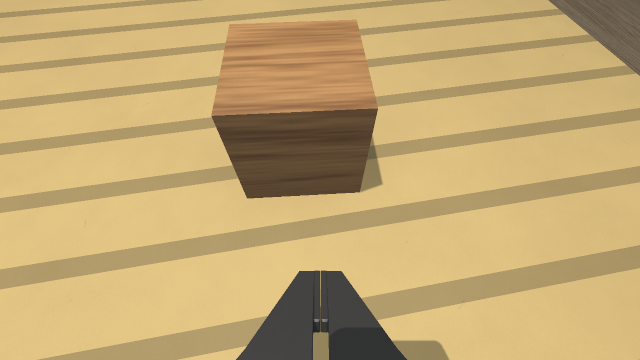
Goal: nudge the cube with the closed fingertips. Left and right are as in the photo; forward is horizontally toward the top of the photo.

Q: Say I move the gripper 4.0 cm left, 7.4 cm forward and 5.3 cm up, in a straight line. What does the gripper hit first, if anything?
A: Nothing
